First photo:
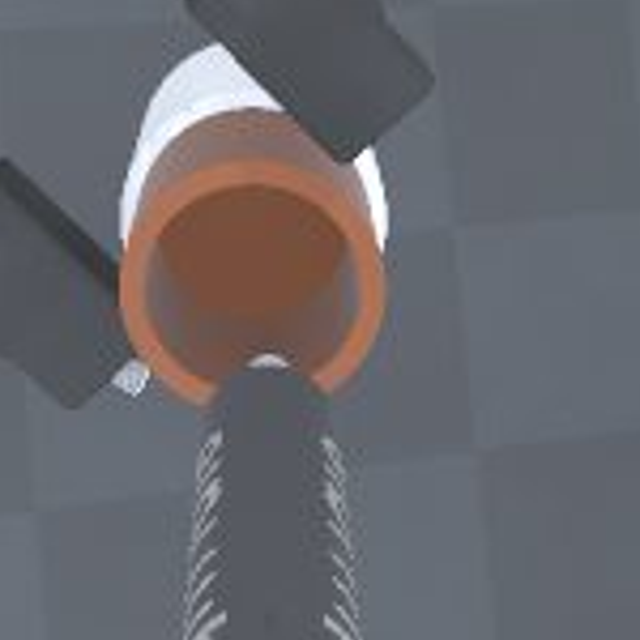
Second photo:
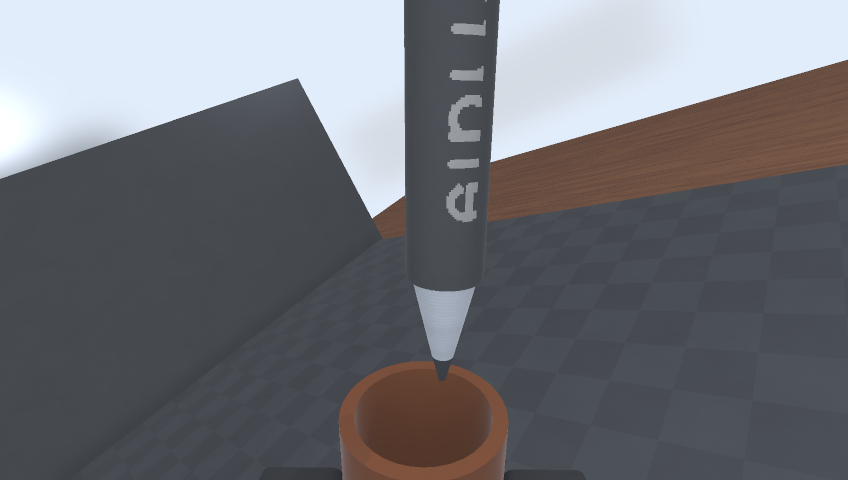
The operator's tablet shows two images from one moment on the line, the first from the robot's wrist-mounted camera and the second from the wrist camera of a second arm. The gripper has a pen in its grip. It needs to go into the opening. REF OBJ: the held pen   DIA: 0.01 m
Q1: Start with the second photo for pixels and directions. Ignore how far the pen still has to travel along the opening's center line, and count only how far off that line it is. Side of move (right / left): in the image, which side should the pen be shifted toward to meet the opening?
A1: Left
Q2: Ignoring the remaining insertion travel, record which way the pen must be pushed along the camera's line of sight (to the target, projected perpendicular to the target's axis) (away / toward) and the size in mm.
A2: Toward, 4.8 mm
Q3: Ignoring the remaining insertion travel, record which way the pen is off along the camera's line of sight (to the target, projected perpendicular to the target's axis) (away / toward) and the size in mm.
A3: Away, 4.8 mm
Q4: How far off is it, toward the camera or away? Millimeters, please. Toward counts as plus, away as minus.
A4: -4.8 mm
